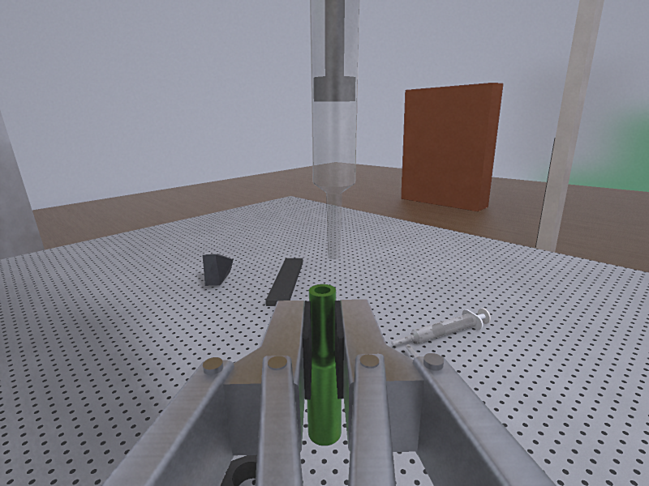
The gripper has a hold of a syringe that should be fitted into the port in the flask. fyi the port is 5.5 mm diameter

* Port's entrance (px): (322, 290)
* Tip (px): (333, 257)
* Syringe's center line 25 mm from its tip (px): (334, 180)
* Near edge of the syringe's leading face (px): (334, 259)
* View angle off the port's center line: 63°
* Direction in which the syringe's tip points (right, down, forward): [0.01, 0.94, 0.35]
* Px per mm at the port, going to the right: 3.0
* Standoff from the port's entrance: 11.5 mm
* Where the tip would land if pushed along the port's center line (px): (334, 288)
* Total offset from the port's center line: 4.0 mm
